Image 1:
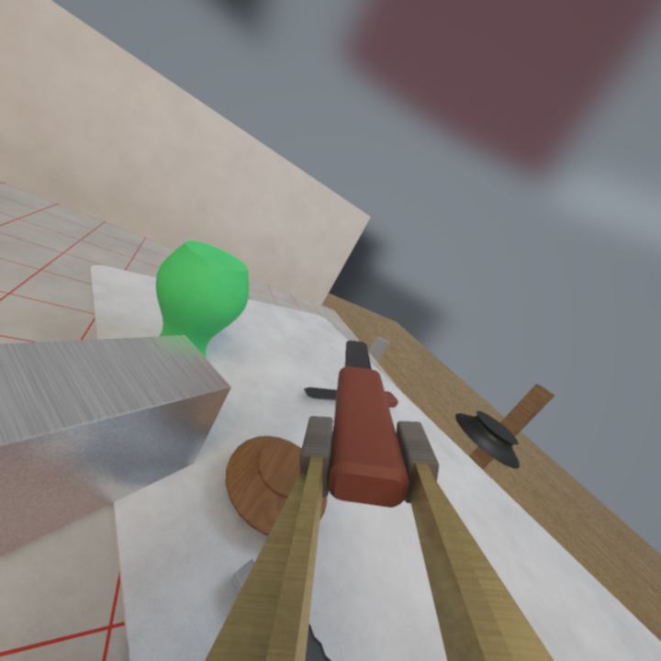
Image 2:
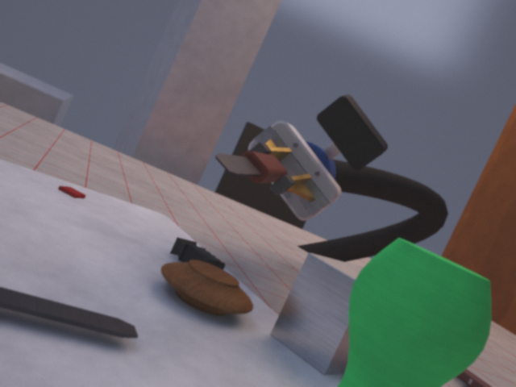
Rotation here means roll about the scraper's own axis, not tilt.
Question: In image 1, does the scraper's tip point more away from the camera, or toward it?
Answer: Away
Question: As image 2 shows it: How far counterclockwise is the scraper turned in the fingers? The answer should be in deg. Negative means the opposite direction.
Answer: 5
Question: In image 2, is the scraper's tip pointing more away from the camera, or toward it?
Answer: Toward
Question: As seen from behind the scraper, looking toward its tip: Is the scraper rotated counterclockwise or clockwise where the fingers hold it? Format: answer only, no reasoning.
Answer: Clockwise
